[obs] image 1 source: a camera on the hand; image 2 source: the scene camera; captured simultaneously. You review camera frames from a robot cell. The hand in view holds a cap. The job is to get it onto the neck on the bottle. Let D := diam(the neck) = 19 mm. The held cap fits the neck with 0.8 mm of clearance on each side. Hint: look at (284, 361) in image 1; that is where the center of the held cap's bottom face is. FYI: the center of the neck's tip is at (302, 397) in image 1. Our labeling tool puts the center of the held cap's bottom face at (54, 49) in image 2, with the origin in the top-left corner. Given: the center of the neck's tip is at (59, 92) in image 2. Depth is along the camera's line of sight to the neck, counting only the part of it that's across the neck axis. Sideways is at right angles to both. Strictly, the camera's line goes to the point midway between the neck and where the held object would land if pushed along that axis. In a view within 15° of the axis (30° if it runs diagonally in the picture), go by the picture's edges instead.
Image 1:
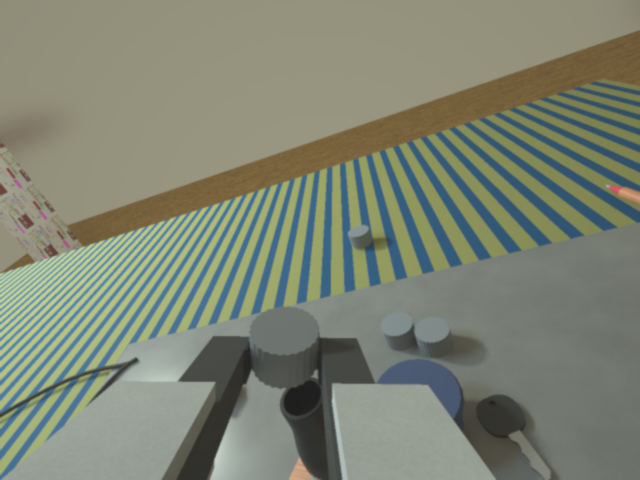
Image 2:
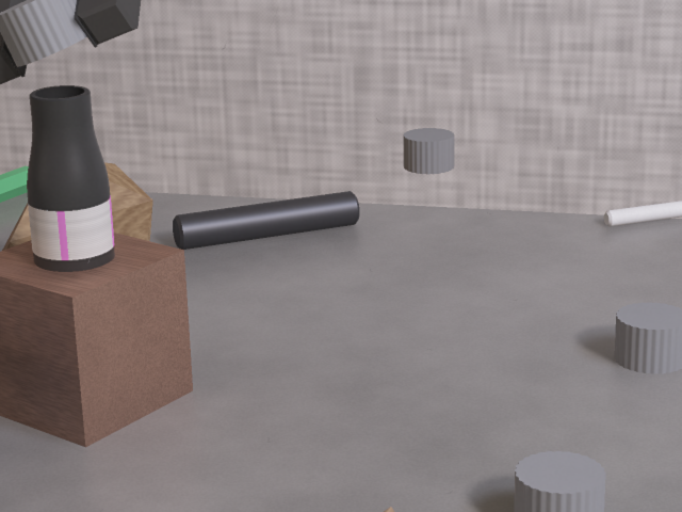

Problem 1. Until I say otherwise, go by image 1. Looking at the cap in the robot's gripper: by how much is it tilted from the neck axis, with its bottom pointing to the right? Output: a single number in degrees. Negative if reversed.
-20

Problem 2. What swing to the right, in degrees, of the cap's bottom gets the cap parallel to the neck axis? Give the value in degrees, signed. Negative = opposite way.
+20

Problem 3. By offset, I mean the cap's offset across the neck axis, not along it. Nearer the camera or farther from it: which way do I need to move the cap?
Nearer the camera.

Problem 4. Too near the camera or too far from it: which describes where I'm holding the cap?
Too far from it.

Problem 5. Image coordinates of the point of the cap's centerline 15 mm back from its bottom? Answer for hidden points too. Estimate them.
(284, 331)

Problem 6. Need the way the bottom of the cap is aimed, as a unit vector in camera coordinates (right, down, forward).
[-0.04, 0.87, 0.48]

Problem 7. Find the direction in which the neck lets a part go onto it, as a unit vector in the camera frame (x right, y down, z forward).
[0.33, 0.82, 0.47]

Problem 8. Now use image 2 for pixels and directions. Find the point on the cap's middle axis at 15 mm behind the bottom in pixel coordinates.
(33, 4)

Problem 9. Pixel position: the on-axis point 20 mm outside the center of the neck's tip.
(54, 29)

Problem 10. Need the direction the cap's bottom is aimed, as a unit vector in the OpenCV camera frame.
[0.39, 0.88, 0.27]

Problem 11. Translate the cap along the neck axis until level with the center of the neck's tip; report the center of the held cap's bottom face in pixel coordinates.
(58, 96)

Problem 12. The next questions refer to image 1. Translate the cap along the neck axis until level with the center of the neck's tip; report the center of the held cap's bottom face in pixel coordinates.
(298, 385)
